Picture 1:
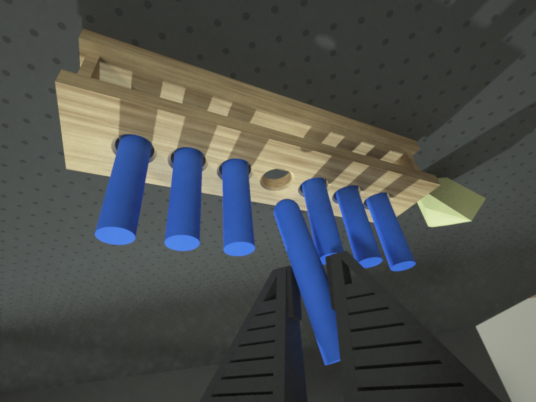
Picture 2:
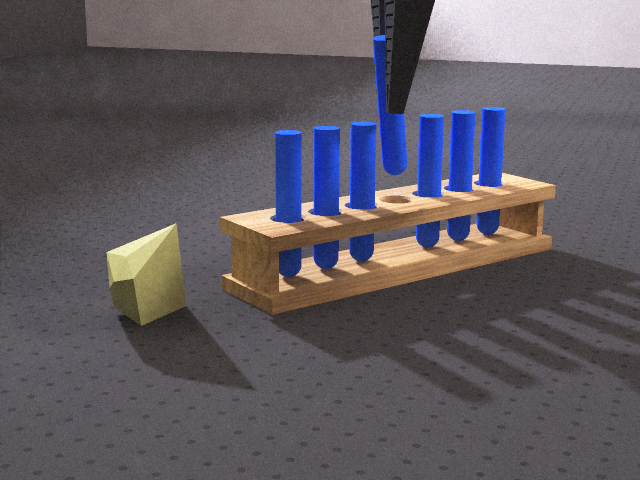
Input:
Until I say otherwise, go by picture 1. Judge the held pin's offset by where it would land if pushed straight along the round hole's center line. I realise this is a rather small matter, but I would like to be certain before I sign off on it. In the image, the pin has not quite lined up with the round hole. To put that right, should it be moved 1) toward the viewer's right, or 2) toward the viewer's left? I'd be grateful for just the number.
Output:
2
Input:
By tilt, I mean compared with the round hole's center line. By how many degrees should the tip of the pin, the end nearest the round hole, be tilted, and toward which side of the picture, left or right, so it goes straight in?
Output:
9° to the right
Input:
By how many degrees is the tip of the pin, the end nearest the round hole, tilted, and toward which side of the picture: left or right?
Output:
9° to the left
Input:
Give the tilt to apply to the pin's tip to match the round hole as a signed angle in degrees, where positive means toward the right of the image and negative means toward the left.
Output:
+9°
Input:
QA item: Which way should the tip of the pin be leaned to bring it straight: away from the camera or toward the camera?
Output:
The tip should be leaned 2° away from the camera.
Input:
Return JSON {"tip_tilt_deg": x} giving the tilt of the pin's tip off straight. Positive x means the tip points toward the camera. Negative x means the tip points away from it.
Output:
{"tip_tilt_deg": 2}
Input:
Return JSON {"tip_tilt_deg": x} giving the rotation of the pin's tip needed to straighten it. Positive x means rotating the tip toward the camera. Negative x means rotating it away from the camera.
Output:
{"tip_tilt_deg": -2}
